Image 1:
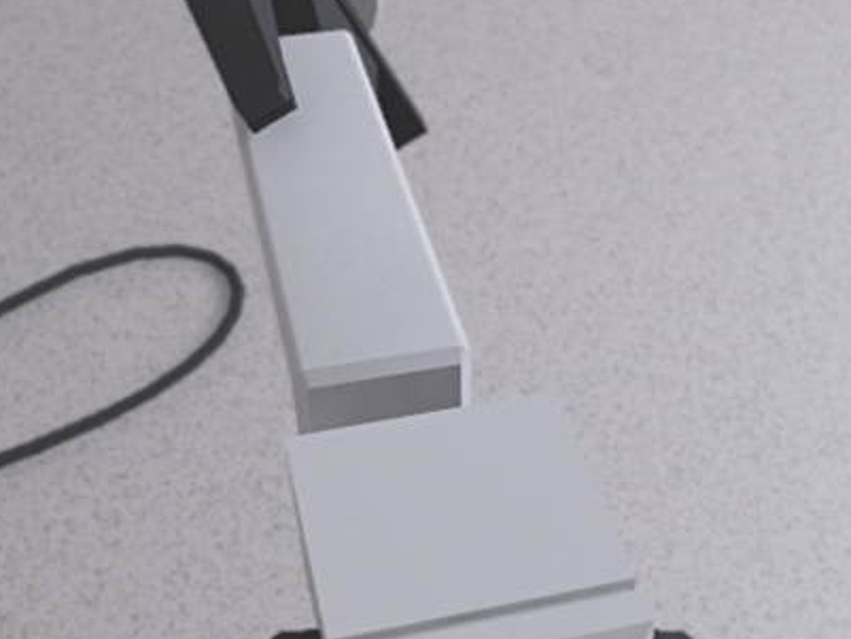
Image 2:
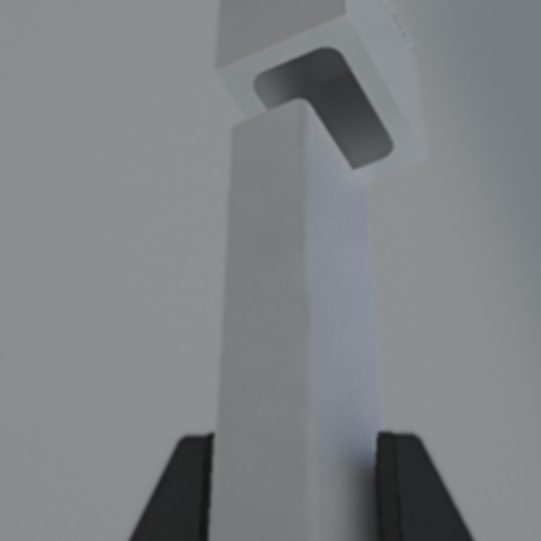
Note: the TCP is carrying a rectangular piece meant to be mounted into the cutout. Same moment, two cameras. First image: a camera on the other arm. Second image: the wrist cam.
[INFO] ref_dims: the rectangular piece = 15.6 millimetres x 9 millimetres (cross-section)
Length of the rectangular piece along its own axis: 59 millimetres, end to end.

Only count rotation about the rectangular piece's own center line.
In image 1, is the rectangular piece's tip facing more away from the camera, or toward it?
toward
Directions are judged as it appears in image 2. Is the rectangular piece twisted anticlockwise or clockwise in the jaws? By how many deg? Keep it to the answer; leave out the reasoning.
anticlockwise, 27 deg
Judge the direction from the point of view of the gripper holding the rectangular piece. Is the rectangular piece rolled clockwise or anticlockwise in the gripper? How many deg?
anticlockwise, 27 deg
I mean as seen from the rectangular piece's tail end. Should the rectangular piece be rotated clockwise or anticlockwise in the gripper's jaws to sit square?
clockwise
